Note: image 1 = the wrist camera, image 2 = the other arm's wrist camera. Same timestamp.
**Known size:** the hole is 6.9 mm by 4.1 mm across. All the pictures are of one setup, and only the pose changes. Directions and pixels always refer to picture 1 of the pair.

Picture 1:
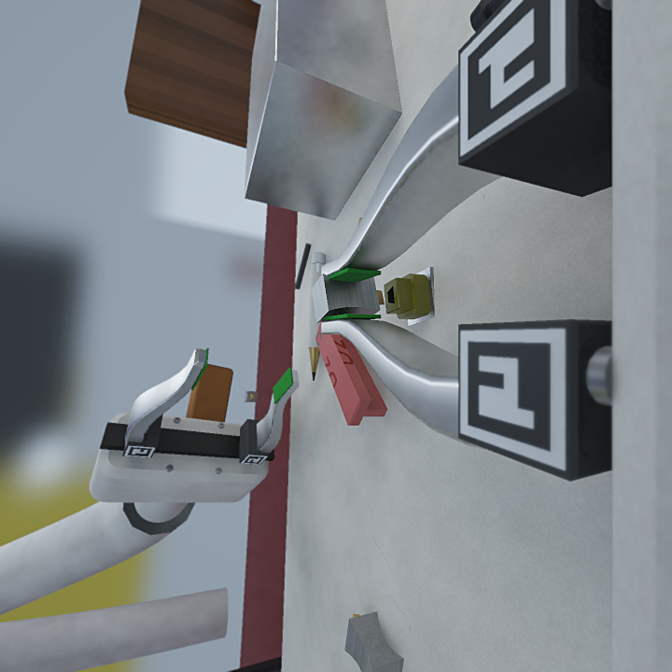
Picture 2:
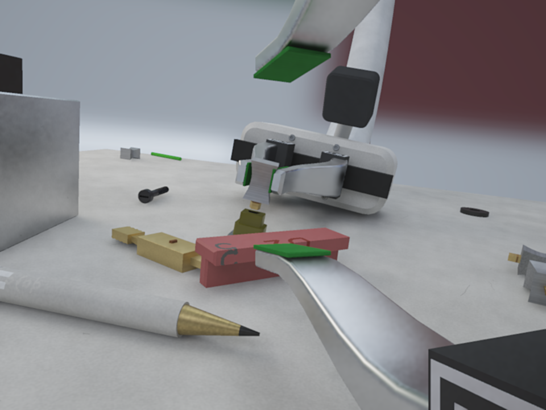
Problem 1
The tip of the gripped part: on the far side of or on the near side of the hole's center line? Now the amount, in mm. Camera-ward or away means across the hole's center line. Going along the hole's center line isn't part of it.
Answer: Far side, 2.6 mm
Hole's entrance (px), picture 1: (390, 296)
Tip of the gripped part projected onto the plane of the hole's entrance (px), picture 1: (386, 299)
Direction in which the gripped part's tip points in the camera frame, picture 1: [0.92, -0.04, 0.39]

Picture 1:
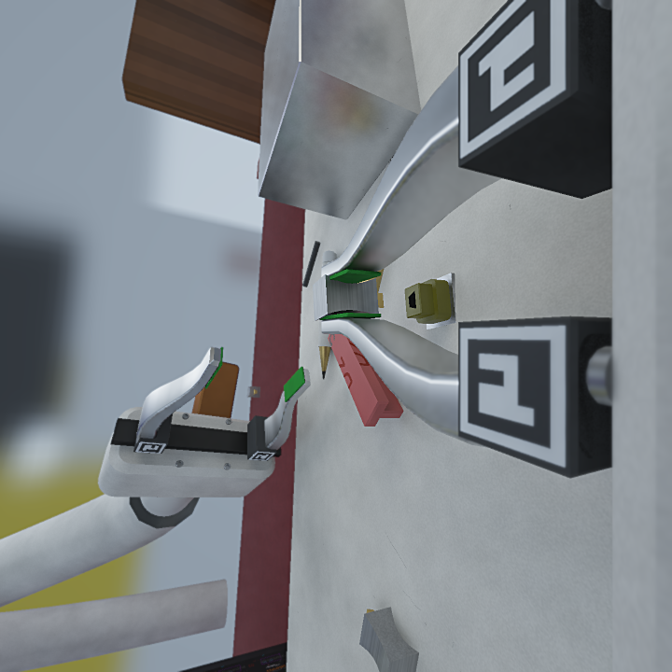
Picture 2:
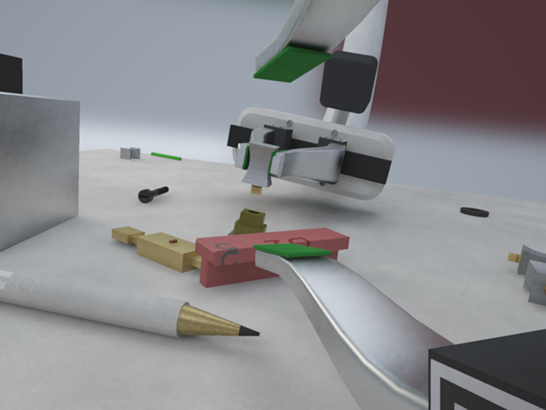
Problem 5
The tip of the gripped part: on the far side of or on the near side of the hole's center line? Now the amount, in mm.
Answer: Far side, 4.8 mm
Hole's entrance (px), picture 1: (412, 300)
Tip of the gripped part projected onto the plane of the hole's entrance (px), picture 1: (404, 302)
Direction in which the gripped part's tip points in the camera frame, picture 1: [0.92, 0.00, 0.40]

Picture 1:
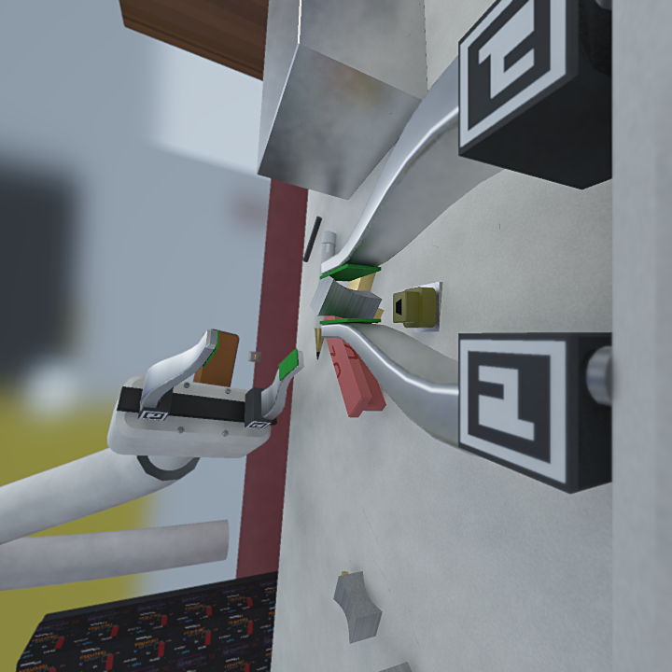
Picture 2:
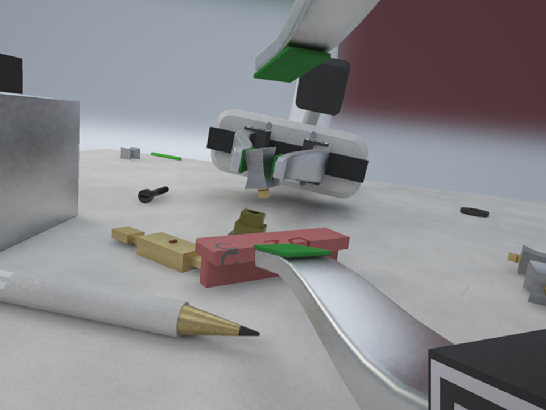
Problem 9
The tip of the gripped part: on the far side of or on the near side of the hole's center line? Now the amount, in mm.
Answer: Near side, 0.4 mm
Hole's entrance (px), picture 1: (398, 307)
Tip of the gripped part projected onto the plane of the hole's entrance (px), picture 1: (398, 316)
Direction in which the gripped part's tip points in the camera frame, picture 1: [0.87, 0.29, 0.39]

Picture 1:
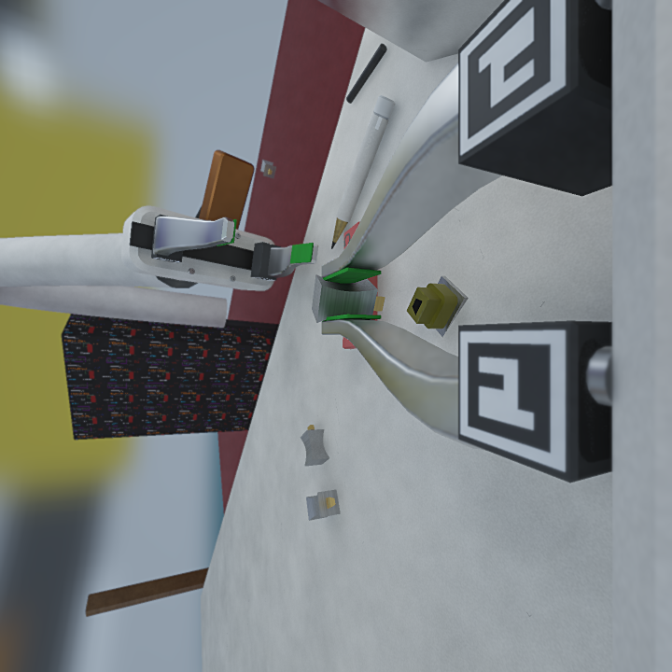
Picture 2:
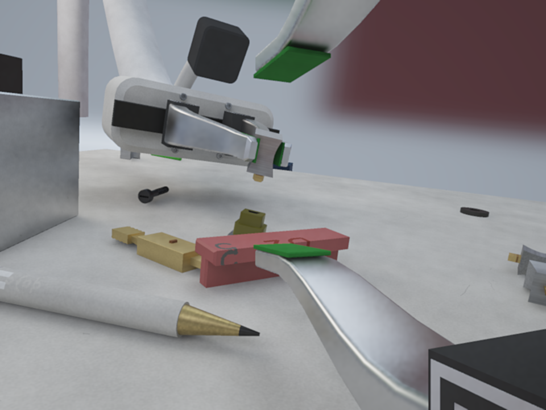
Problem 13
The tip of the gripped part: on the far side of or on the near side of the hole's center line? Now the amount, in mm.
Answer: Near side, 1.5 mm
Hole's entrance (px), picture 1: (416, 305)
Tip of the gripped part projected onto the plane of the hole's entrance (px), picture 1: (418, 304)
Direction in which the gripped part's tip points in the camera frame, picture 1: [0.97, 0.04, 0.24]
